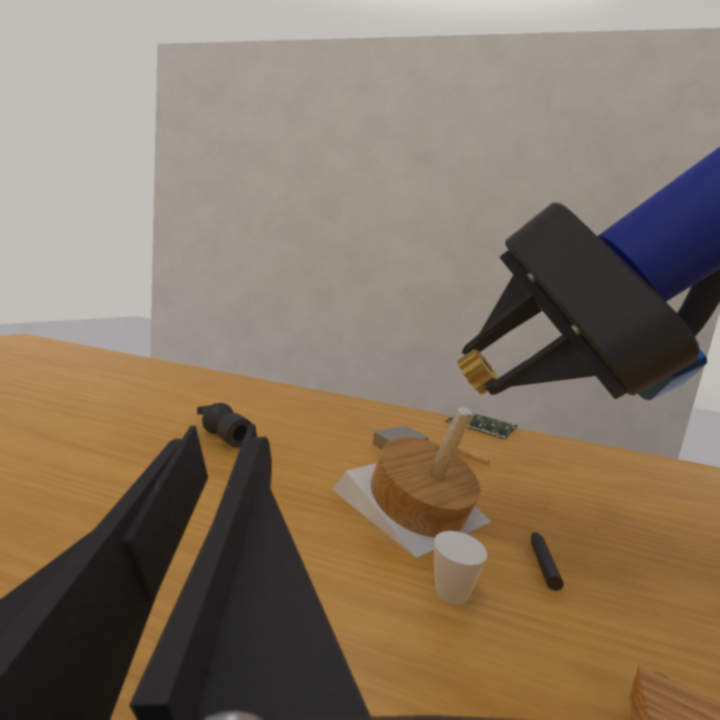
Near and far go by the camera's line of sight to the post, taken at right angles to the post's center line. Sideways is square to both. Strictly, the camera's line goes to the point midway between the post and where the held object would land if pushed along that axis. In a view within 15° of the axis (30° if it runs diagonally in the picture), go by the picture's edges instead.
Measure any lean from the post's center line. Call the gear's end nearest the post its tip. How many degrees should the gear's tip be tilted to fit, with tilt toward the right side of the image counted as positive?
30°

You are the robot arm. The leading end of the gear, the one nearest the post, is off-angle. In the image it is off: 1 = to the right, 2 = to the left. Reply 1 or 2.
2

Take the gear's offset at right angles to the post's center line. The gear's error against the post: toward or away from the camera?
Away

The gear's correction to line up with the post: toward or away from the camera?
Toward

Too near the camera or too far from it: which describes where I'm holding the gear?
Too far from it.

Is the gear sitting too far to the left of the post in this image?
Yes
